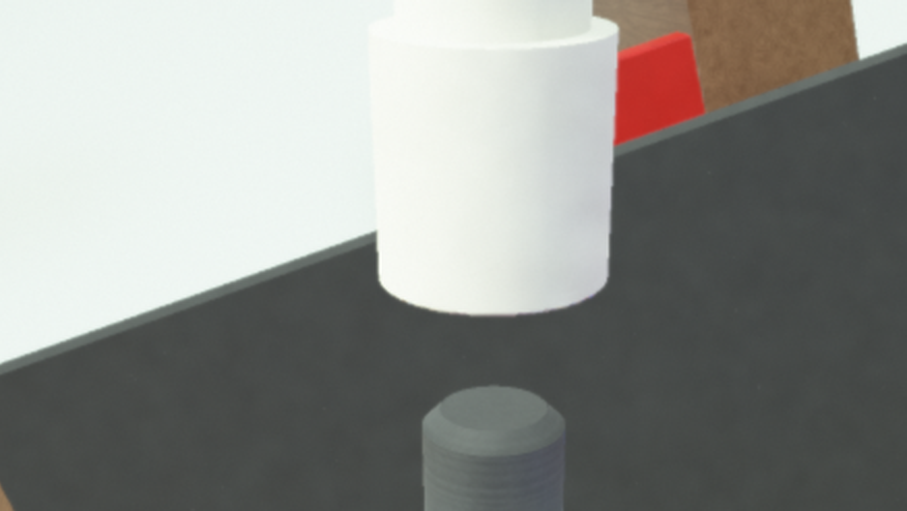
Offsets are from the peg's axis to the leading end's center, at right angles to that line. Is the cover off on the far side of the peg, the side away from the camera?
No

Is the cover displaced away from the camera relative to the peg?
No

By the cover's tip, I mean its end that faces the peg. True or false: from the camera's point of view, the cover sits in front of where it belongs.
True
